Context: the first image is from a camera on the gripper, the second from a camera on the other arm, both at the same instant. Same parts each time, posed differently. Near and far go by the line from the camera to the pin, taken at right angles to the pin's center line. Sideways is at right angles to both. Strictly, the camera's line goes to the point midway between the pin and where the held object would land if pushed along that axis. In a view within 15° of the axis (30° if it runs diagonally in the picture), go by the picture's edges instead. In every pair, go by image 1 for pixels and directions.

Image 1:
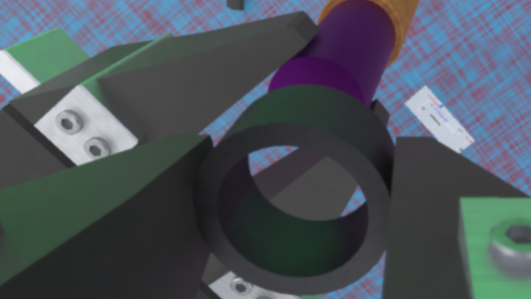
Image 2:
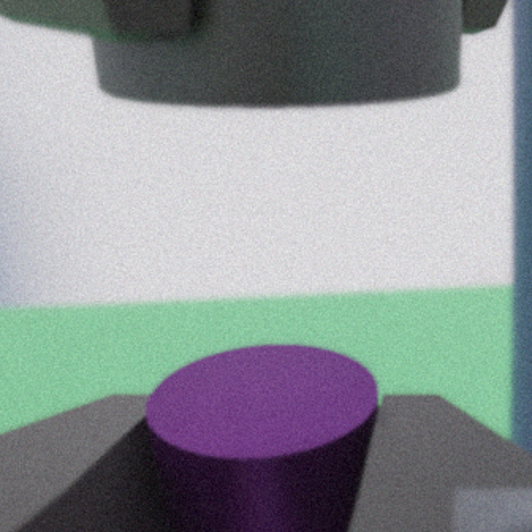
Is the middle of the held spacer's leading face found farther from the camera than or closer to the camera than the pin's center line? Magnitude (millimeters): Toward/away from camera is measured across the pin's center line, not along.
3.8 mm closer

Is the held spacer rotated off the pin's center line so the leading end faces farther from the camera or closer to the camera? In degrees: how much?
4° farther

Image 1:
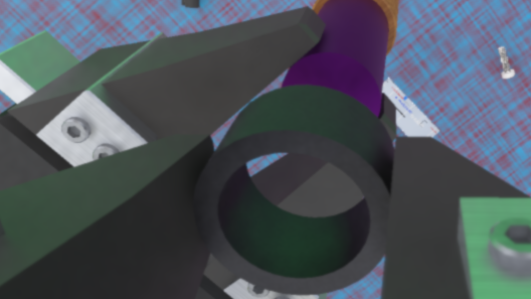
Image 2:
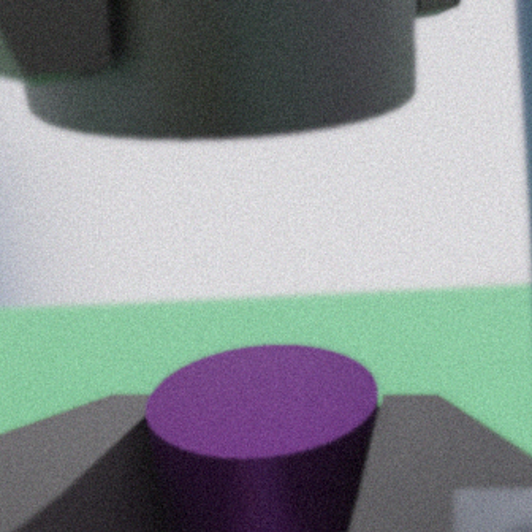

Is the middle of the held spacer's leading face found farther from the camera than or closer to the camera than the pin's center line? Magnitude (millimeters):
0.0 mm

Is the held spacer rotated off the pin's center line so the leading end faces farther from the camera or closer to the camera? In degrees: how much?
0°
